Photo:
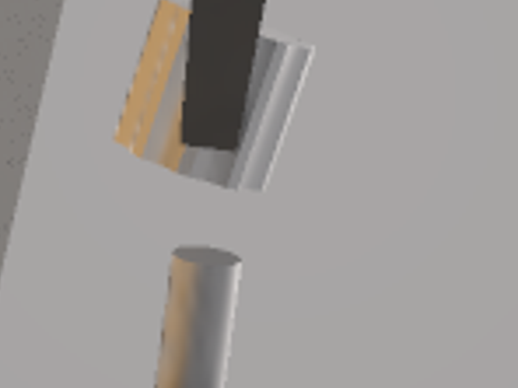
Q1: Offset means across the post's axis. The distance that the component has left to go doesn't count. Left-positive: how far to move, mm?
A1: -3 mm
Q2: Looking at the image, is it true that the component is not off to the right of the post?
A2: Yes
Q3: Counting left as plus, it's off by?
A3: 3 mm
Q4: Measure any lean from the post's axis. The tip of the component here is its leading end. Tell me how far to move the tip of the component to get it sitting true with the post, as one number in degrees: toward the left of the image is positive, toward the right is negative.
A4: -11.3°
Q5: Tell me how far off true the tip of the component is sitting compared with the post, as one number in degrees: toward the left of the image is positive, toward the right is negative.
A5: 11.3°
